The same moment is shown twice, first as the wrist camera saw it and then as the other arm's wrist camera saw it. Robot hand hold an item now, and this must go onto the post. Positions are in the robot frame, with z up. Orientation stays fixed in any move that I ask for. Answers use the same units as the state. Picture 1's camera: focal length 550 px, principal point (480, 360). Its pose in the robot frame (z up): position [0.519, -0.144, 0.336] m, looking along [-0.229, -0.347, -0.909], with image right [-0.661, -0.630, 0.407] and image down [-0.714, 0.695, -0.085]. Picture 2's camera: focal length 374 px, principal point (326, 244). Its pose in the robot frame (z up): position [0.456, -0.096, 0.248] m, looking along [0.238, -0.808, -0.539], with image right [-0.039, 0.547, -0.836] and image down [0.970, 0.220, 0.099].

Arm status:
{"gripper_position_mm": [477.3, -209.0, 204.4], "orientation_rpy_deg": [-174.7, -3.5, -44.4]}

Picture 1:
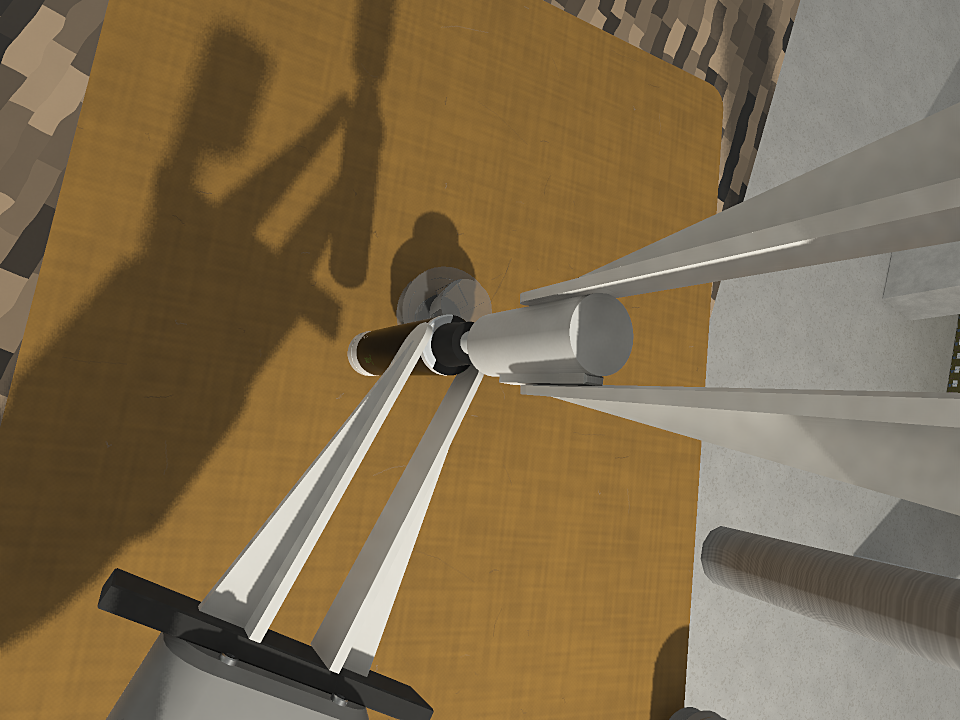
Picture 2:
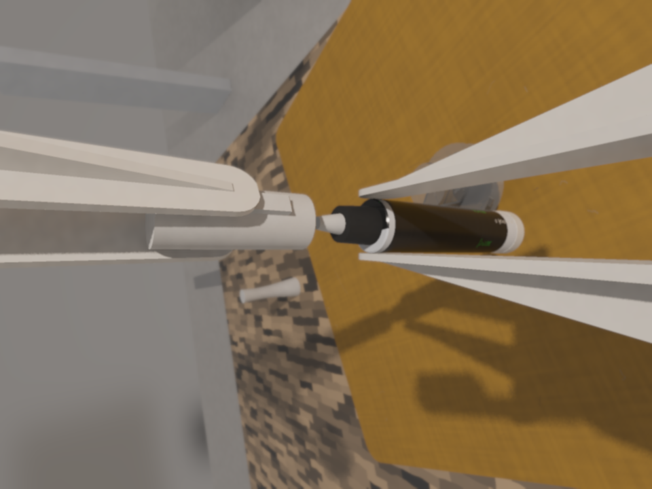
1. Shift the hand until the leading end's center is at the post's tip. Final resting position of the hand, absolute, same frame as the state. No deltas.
[478.4, -210.8, 197.1]
